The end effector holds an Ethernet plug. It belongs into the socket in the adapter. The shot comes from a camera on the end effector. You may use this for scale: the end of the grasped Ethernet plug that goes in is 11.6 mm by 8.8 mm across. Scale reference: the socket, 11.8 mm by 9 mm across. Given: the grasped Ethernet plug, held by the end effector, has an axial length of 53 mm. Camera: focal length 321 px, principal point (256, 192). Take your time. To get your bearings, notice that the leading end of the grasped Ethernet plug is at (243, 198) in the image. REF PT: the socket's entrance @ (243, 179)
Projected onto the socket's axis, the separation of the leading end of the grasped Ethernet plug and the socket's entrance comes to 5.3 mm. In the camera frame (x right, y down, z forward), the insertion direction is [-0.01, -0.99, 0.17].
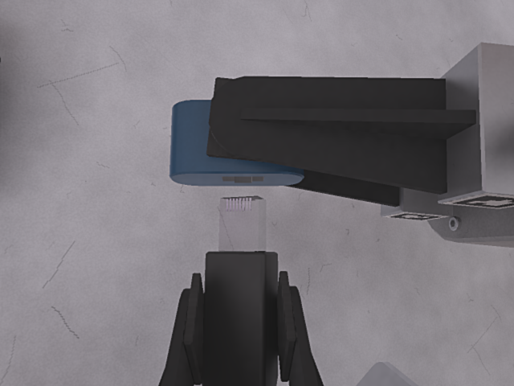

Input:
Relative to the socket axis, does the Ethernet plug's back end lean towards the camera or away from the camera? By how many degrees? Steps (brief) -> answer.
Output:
If it were straight, the Ethernet plug would be seen about 81° from end-on
It's seen about 81° from end-on
Its back end leans 81 - 81 = 0°
Answer: 0°

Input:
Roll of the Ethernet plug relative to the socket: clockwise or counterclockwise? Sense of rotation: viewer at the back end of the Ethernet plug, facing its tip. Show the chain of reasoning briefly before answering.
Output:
Across its tip, its midline runs from (225, 199) to (262, 197)
Matched to the socket, that would run from (223, 198) to (263, 198)
So it's rolled about 23° counterclockwise
Answer: counterclockwise

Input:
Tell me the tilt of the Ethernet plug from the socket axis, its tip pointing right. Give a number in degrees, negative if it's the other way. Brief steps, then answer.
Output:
Tip at (243, 198)
30 mm back along its center line: (241, 308)
If it were straight, that would be at (243, 308)
The difference has a component of 1.7 px left
At about 3.7 px/mm, that's 1.7 / 3.7 = 0.5 mm
Its back end leans asin(0.5 / 30) = 1° that way, so its tip points right
Answer: 1

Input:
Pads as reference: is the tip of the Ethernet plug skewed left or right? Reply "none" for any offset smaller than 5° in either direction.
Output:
none
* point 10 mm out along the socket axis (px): (243, 214)
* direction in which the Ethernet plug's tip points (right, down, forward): [0.01, -0.99, 0.17]
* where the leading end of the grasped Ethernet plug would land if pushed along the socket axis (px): (243, 180)
